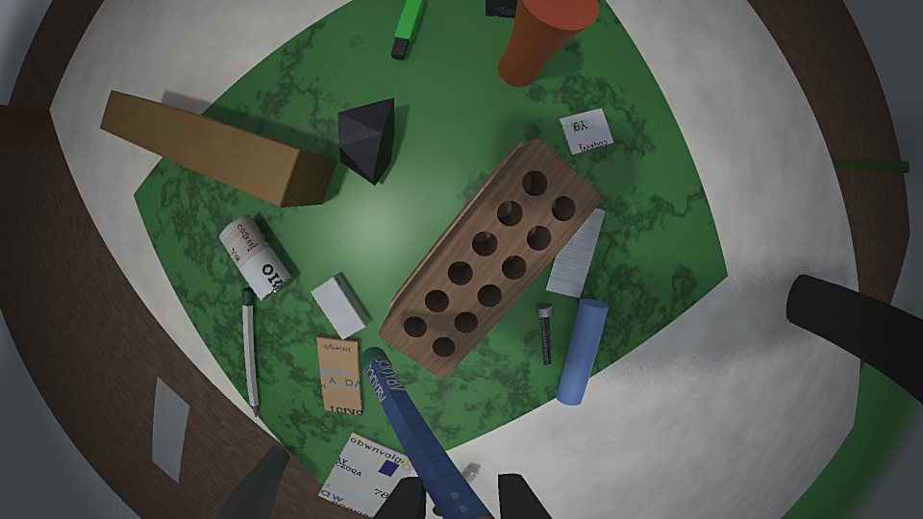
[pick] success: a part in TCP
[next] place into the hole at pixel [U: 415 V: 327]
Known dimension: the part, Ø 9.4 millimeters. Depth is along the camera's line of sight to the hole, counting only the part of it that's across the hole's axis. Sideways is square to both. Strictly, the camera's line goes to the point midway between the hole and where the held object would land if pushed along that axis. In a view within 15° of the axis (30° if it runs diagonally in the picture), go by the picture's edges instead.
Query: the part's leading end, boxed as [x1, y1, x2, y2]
[362, 348, 382, 365]
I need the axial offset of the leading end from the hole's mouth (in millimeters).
33.7 mm
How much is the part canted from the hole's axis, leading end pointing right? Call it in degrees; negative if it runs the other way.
-25
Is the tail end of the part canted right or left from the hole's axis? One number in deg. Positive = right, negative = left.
25
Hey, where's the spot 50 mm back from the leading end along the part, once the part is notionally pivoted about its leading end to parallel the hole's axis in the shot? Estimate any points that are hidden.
(325, 459)
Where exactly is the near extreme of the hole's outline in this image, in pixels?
(419, 317)
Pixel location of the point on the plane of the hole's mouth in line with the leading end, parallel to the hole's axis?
(391, 319)
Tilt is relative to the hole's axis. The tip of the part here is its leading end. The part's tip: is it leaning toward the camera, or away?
away
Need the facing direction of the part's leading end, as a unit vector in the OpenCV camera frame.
[-0.46, -0.21, 0.86]
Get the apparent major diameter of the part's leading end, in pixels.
20 px
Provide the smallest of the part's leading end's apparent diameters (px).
17 px
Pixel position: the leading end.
(372, 357)
